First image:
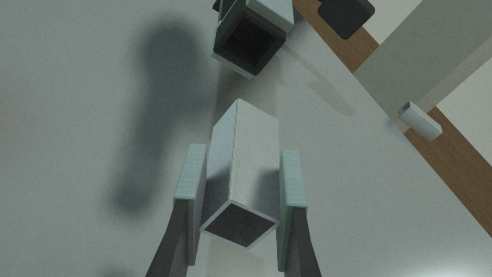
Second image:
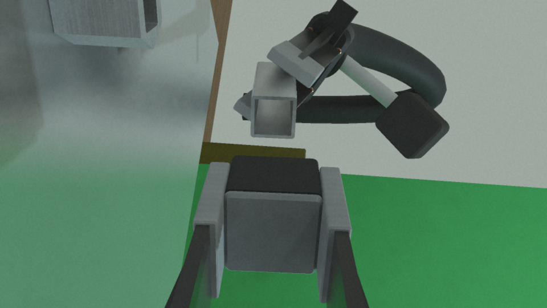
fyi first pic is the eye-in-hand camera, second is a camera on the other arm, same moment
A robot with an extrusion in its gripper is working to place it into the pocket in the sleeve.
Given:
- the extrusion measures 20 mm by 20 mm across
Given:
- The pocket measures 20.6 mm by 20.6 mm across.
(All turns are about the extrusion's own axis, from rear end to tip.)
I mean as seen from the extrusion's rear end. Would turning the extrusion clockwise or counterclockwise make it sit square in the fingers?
Counterclockwise

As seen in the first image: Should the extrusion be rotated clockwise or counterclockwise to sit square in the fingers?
Counterclockwise
